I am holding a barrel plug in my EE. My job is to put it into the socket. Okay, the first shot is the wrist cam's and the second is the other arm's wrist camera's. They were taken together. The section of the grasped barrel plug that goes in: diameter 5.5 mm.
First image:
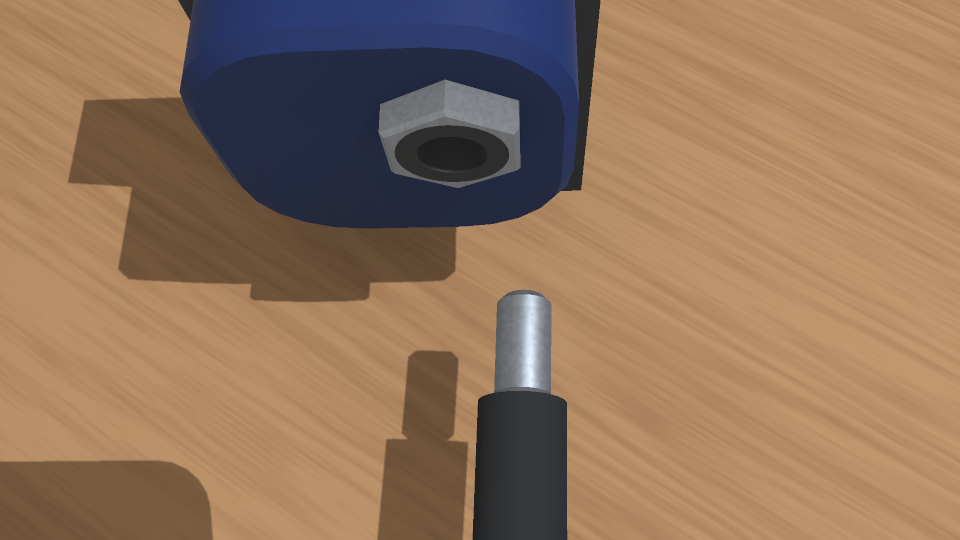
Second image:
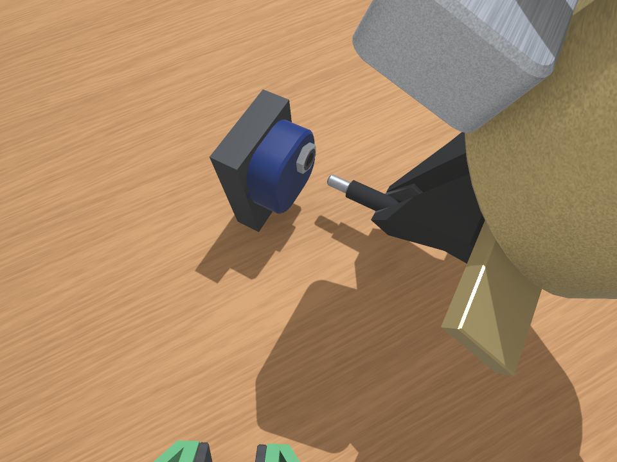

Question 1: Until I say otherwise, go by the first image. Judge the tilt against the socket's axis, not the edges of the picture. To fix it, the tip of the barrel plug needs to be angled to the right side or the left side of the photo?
It needs to be angled to the left side.
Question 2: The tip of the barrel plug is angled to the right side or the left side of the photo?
It is angled to the right side.
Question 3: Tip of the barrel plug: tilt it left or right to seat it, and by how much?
Left by 2°
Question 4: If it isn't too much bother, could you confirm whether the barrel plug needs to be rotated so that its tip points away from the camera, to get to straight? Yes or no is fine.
No
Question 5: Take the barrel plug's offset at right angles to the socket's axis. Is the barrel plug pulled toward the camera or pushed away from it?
pushed
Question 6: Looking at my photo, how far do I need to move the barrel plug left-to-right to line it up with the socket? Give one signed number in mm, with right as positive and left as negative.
-6.7 mm
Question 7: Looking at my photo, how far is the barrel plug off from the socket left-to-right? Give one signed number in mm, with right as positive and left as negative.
+6.7 mm
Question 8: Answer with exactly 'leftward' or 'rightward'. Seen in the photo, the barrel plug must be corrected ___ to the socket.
leftward
